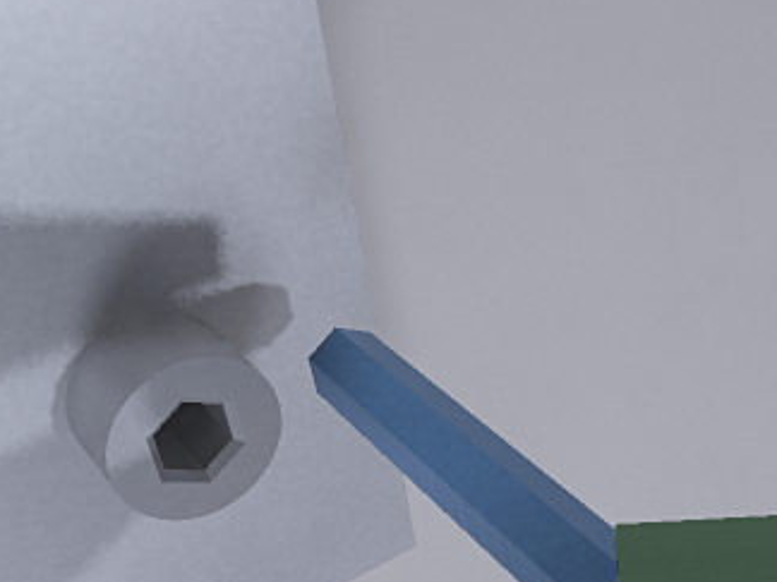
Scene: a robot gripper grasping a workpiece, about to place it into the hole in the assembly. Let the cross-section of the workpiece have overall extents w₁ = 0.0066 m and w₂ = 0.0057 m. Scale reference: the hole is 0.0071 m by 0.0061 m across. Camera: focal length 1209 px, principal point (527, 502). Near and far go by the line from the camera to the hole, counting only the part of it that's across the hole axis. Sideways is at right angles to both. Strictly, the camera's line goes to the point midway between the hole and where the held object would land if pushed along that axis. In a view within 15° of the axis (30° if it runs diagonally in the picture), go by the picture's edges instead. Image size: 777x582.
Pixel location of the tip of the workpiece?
(341, 360)
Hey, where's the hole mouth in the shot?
(197, 441)
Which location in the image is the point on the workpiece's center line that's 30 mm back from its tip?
(549, 541)
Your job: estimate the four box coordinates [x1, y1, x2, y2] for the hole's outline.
[157, 406, 235, 474]
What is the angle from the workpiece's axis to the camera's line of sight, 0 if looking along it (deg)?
36°
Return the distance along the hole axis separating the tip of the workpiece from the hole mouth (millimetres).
2.6 mm
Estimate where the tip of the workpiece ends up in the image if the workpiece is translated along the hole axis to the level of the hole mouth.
(326, 347)
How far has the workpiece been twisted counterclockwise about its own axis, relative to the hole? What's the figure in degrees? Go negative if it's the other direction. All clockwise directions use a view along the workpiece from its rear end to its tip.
0
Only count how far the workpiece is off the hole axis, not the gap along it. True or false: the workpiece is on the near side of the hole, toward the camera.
False
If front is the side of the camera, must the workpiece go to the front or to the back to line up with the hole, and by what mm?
To the front, 2.3 mm.
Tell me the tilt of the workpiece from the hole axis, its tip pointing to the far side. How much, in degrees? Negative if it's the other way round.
4
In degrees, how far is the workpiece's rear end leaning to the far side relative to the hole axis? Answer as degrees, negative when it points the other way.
-4
